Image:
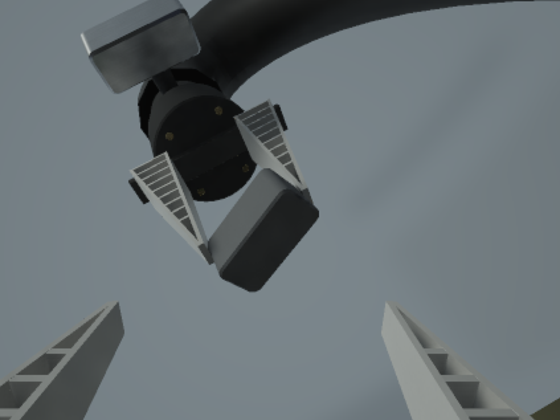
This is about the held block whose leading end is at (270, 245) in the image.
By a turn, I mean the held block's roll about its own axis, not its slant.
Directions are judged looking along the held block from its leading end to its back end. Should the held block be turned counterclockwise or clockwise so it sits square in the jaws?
Clockwise
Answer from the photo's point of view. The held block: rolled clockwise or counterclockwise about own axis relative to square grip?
Counterclockwise
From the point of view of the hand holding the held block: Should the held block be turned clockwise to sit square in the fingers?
No
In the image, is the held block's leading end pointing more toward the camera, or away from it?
Toward
